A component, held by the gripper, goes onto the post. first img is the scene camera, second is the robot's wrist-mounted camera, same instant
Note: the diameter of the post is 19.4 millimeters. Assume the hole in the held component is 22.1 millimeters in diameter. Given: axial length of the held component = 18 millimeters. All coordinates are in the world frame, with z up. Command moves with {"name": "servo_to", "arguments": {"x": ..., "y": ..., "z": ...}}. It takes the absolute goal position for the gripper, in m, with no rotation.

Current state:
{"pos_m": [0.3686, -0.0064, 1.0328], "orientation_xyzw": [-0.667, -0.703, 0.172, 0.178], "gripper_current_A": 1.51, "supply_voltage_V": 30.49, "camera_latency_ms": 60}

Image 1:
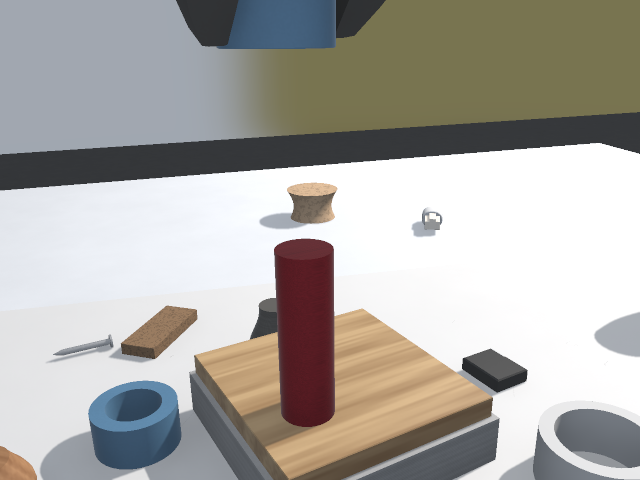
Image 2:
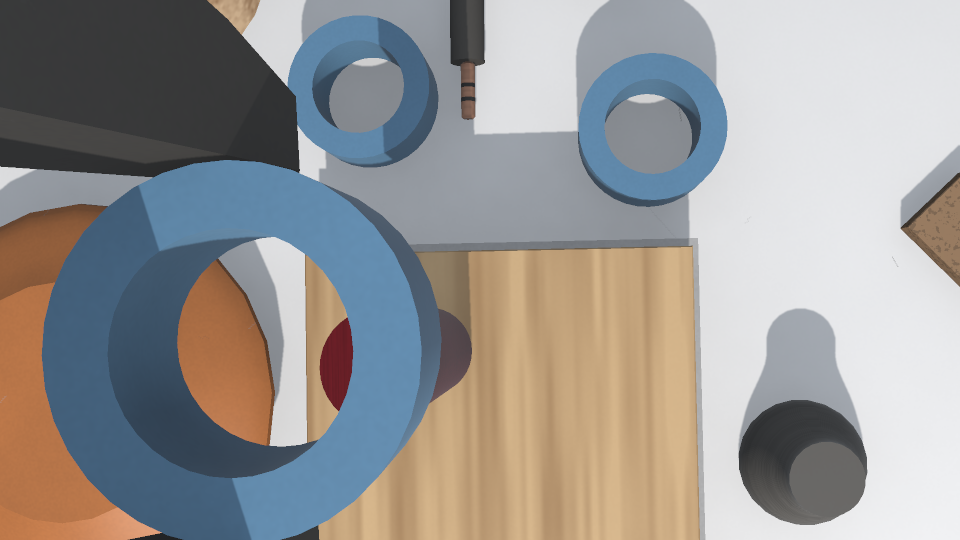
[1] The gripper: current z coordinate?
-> 1.0328 m
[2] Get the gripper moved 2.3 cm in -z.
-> {"name": "servo_to", "arguments": {"x": 0.3686, "y": -0.0064, "z": 1.0098}}
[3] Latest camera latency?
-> 60 ms
